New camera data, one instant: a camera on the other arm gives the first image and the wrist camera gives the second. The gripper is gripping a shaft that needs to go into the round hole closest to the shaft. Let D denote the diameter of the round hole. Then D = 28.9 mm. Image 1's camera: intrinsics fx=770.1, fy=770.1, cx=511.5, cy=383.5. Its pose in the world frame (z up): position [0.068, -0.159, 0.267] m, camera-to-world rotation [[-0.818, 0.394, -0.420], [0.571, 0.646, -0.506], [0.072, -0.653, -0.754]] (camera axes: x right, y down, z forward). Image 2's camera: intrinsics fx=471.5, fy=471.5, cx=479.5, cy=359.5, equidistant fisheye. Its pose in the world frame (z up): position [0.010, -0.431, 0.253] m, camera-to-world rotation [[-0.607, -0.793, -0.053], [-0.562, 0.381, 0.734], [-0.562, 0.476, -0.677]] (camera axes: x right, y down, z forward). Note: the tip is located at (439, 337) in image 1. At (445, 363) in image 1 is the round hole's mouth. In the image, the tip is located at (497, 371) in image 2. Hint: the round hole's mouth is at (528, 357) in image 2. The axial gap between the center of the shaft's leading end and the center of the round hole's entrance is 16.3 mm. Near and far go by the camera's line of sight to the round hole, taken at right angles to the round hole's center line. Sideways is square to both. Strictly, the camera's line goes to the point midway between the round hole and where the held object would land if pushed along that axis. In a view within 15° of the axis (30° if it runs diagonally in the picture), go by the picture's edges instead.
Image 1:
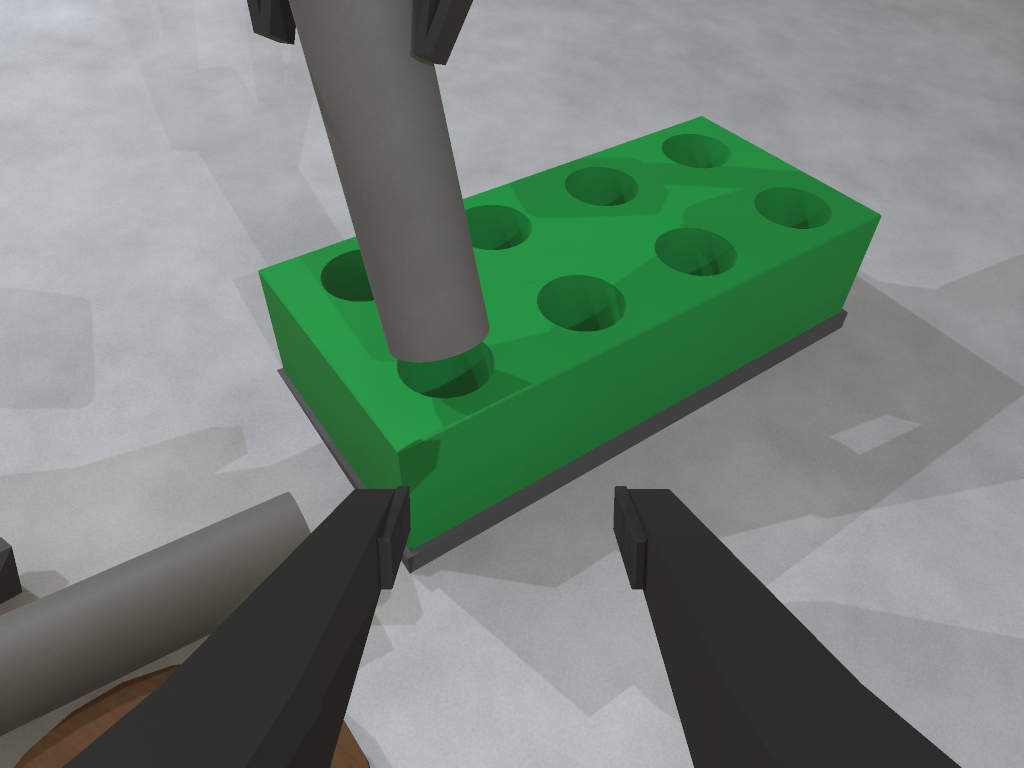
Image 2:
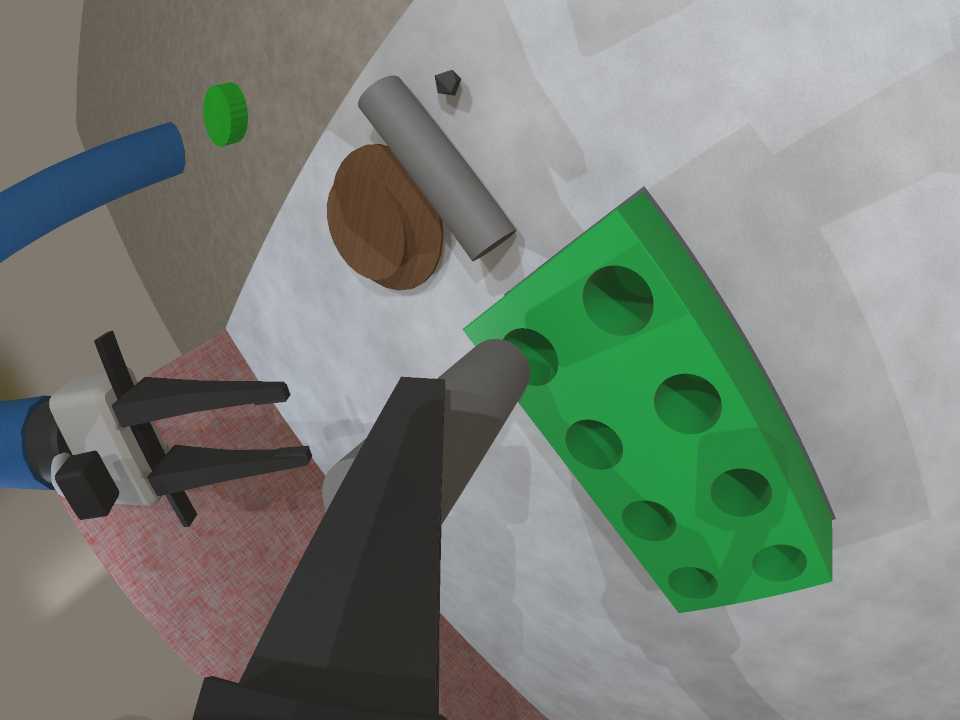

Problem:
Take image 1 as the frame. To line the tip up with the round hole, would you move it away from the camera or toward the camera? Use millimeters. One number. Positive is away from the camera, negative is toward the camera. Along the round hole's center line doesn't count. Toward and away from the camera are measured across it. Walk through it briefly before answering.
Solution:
Image 1: tip at (439, 337), round hole at (445, 363)
Image 2: tip at (497, 371), round hole at (528, 357)
Let g be the gap along the axis, d the offset away from image 1's camera, and s the offset to the right in image 1
s ≈ -1.5 mm
In image 1 it looks 7.2 mm out along the axis: 0.72 g + 0.69 d = 7.2
In image 2 it looks 13.4 mm out along the axis: 0.62 g - 0.6 d + 0.5 s = 13.4
Solving: g = 16.4 mm, d = -6.7 mm
Answer: 6.7
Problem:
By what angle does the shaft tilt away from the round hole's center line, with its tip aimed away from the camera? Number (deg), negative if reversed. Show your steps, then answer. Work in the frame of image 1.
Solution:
If it were straight, the shaft would be seen about 48° from end-on
It's seen about 66° from end-on
Its back end leans 66 - 48 = 18° away from the camera, so its tip points toward the camera
Answer: -18
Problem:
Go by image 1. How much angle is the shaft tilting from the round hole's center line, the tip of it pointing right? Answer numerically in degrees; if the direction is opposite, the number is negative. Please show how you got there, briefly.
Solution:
Tip at (439, 337)
50 mm back along its center line: (393, 154)
If it were straight, that would be at (429, 173)
The difference has a component of 36.4 px left
At about 4.27 px/mm, that's 36.4 / 4.27 = 8.5 mm
Its back end leans asin(8.5 / 50) = 10° that way, so its tip points right
Answer: 10
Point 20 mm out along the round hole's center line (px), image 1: (443, 310)
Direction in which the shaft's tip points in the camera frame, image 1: [0.17, 0.86, 0.48]
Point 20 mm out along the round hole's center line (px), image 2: (507, 379)
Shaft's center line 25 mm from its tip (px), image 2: (480, 390)
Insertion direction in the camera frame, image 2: [0.51, -0.44, 0.73]
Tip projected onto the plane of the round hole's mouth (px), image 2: (515, 354)
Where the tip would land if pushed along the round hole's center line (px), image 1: (441, 379)
